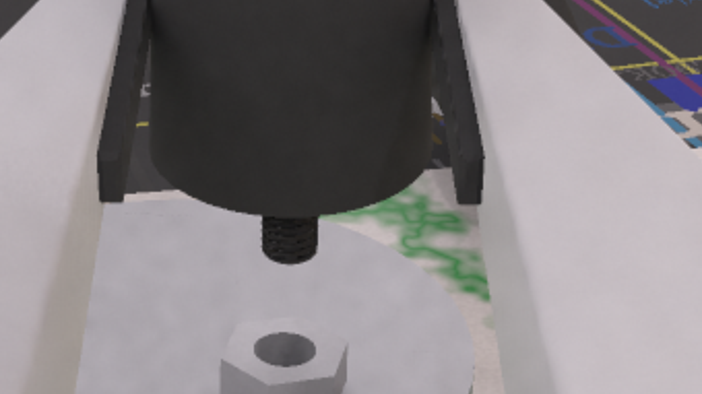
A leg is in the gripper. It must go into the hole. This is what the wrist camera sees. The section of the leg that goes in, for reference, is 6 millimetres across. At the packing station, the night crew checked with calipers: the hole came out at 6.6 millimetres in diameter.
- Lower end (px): (289, 250)
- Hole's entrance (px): (284, 349)
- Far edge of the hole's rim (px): (285, 332)
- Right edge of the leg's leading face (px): (317, 250)
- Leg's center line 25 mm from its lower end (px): (290, 35)
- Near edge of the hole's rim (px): (284, 366)
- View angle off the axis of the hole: 57 degrees
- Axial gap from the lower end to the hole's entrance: 9.0 mm
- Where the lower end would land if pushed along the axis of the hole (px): (287, 323)

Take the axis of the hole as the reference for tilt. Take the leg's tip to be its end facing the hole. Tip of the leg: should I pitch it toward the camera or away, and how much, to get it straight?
Toward, 4°

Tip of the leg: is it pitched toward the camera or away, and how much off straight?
Away, 4°

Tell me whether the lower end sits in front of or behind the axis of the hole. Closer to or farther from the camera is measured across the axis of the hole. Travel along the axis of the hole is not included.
Behind

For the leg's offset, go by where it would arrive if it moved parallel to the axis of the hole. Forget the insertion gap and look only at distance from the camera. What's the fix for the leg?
Move it toward the camera.

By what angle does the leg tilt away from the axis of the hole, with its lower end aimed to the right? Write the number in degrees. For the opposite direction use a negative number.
1
